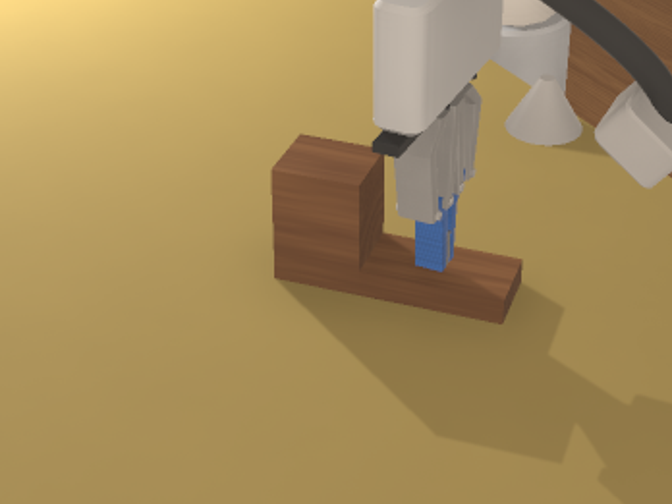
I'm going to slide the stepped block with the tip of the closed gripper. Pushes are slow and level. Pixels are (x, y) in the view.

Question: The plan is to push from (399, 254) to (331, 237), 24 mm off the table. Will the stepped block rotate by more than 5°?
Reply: Yes.
